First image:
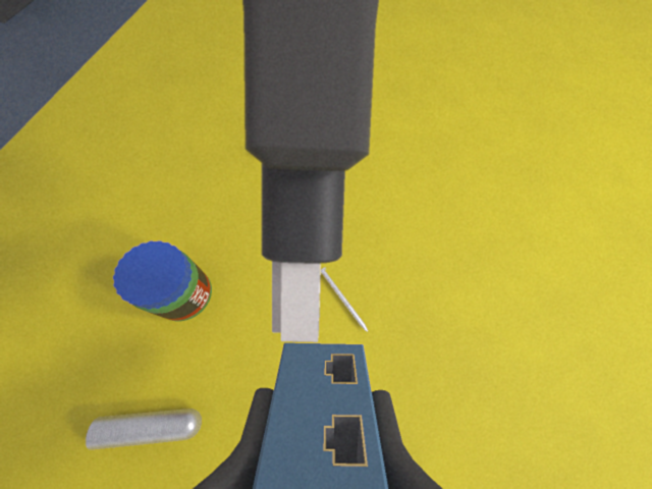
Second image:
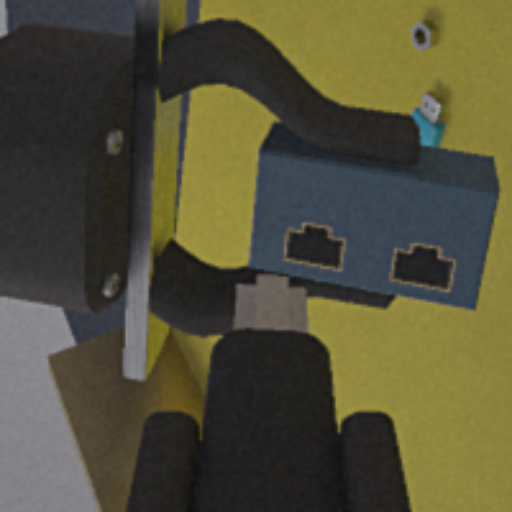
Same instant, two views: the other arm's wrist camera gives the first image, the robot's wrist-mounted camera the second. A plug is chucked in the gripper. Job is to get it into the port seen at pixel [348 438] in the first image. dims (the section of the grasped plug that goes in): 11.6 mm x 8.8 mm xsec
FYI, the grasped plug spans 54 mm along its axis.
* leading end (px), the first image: (301, 328)
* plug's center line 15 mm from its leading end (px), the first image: (303, 254)
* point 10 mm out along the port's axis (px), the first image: (350, 409)
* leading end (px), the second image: (270, 302)
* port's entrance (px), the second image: (313, 249)
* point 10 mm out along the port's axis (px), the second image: (306, 275)
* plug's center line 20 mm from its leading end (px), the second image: (269, 391)
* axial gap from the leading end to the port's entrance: 0.0356 m
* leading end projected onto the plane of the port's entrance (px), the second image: (304, 202)
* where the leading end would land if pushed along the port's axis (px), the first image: (303, 451)

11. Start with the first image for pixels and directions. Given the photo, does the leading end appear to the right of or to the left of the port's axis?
left

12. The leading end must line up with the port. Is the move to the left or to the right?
right

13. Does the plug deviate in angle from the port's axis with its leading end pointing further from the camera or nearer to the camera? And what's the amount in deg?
11.8 degrees nearer

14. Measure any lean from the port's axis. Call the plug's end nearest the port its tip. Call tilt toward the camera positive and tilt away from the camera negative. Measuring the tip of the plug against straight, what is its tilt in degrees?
+11.8°

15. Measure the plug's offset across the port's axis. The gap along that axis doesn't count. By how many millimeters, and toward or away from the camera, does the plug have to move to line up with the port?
3.6 mm away from the camera.

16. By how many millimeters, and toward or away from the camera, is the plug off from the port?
3.6 mm toward the camera.
